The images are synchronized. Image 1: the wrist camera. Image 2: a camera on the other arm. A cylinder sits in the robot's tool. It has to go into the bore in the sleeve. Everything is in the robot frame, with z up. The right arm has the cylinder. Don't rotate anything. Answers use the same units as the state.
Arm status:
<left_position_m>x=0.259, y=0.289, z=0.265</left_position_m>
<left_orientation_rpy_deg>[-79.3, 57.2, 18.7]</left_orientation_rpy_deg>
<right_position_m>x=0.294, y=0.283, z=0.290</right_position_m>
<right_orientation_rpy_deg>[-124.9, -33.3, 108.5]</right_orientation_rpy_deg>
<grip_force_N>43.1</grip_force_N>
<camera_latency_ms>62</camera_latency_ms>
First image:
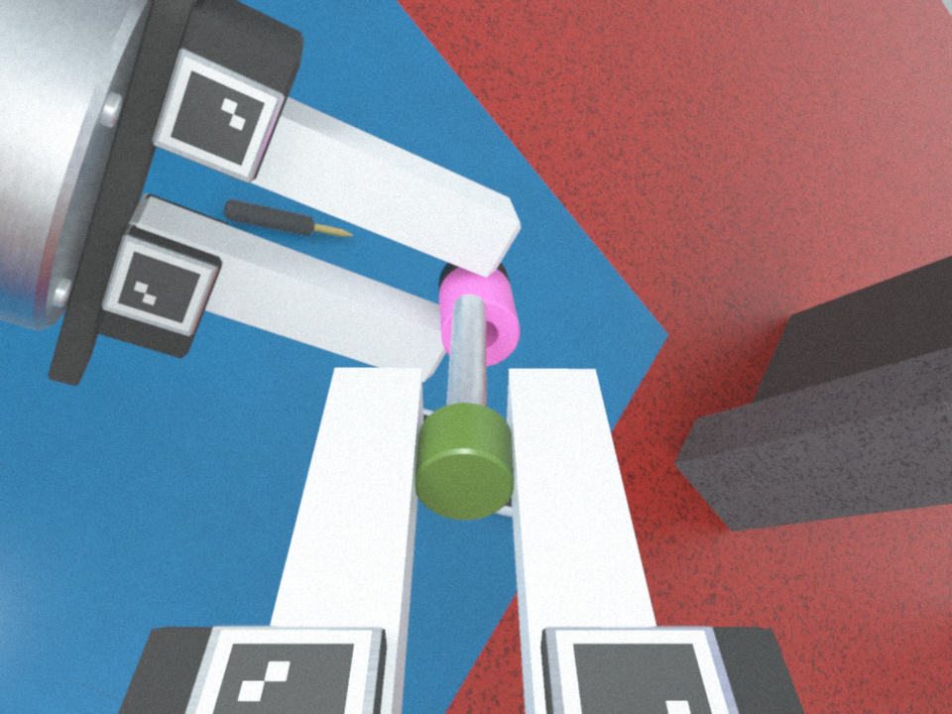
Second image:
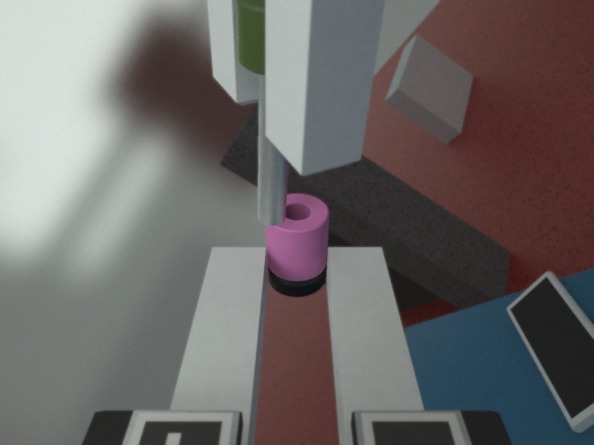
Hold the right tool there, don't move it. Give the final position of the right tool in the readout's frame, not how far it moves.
x=0.294, y=0.283, z=0.290
